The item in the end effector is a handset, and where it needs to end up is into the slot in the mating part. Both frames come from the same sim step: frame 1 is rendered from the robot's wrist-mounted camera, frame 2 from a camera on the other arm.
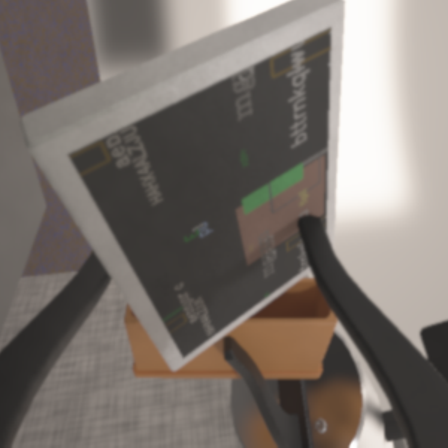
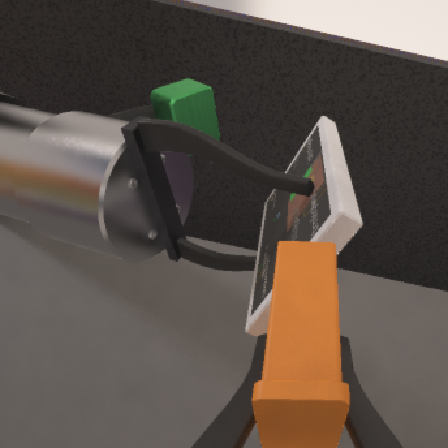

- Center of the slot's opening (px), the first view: [230, 298]
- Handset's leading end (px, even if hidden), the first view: [253, 297]
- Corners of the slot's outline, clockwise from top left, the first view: [135, 280], [324, 281], [332, 319], [128, 318]
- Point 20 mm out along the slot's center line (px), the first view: [232, 270]
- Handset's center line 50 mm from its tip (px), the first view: [235, 218]
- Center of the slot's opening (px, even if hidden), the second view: [304, 312]
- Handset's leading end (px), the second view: [297, 284]
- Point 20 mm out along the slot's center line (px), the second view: [306, 271]
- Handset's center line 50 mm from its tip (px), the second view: [297, 214]
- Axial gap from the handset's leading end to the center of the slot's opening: 7.0 mm
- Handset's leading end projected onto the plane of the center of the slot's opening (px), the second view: [296, 300]
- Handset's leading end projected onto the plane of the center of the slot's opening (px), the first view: [251, 307]

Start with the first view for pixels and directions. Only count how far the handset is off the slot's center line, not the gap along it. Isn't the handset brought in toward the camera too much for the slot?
Yes

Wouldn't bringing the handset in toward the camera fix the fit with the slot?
No

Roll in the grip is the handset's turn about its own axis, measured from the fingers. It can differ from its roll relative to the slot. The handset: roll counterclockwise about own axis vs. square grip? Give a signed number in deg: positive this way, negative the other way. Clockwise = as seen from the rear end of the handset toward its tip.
+31

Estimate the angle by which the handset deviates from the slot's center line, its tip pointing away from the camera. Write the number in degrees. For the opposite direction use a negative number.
+4

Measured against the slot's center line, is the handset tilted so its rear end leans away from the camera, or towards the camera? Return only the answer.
Towards

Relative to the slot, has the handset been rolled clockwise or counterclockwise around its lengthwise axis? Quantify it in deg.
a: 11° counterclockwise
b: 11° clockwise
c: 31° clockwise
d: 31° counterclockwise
d

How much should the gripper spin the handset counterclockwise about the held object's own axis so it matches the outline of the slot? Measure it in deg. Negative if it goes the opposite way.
-31

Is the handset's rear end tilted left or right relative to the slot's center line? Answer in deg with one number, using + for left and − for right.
+9

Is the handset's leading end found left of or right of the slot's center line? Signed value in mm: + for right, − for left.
+8.2

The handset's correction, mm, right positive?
-8.2 mm

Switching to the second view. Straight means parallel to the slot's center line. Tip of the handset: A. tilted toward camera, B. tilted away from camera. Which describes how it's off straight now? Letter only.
A

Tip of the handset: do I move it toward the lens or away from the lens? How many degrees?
Away from the lens, 10°
